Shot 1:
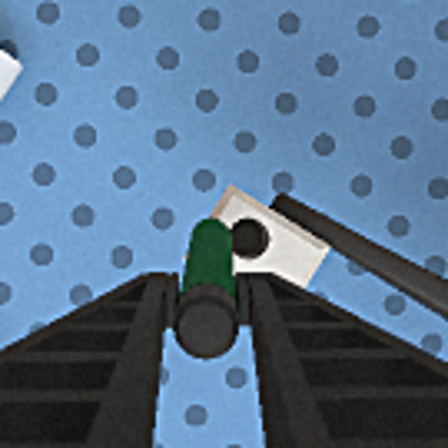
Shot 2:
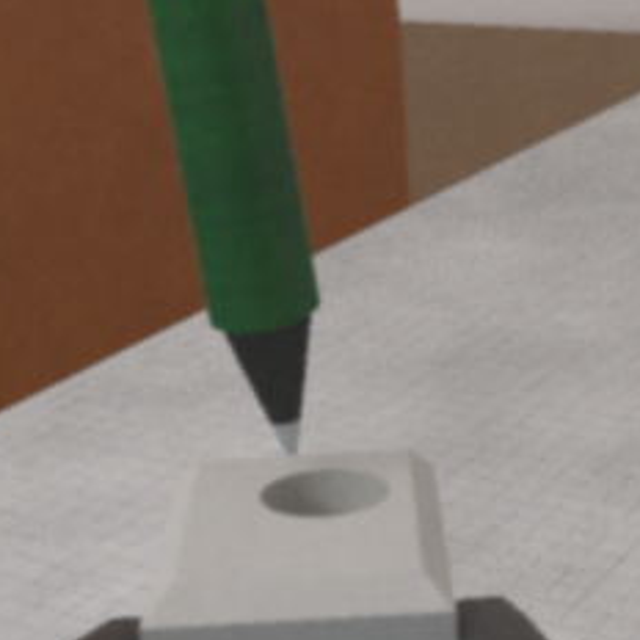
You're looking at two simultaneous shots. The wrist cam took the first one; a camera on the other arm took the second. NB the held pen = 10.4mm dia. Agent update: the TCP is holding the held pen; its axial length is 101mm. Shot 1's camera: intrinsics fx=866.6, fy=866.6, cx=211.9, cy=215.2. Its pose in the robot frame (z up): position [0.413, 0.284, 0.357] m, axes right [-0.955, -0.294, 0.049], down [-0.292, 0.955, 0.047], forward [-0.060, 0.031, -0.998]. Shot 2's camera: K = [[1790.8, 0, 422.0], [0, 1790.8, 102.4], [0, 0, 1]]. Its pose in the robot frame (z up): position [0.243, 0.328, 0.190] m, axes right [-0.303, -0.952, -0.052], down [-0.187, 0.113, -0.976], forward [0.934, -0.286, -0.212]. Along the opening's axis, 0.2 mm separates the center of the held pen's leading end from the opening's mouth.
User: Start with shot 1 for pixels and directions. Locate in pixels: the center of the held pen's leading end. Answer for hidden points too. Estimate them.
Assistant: (211, 229)
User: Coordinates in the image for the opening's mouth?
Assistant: (248, 238)
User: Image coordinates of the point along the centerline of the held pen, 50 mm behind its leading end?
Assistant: (209, 265)
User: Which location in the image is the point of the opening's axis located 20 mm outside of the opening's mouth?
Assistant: (252, 241)
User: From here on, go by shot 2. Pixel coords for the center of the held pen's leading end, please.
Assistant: (292, 453)
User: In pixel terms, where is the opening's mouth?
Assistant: (325, 492)
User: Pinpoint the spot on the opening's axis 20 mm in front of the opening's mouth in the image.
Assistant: (314, 272)
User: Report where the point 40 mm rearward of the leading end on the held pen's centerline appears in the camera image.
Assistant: (213, 40)
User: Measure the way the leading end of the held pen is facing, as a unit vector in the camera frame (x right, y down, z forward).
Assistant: [0.16, 0.96, 0.22]
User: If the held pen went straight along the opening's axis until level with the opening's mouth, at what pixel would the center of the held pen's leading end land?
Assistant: (292, 455)
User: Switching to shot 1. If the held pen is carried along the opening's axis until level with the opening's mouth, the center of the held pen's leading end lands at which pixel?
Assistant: (211, 229)
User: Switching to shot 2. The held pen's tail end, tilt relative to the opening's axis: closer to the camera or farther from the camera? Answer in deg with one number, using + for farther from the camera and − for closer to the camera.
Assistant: -3
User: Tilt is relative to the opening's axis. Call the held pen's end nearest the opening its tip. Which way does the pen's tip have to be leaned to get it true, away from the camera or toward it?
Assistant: Toward
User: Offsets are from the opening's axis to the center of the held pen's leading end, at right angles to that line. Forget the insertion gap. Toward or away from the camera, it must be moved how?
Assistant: Toward the camera
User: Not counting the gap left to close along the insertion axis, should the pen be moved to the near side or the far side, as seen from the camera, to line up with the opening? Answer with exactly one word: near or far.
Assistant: near
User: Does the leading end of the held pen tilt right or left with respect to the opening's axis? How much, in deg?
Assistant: Right, 7°
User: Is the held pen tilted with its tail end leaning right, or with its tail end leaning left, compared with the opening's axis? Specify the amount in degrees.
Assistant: Left, 7°
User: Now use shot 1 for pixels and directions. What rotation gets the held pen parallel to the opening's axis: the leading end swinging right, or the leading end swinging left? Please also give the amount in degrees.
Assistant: Left, 1°
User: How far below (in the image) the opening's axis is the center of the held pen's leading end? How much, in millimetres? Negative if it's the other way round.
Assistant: -2.5
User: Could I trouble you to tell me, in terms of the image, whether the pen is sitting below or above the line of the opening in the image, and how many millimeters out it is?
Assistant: Above, 2.5 mm
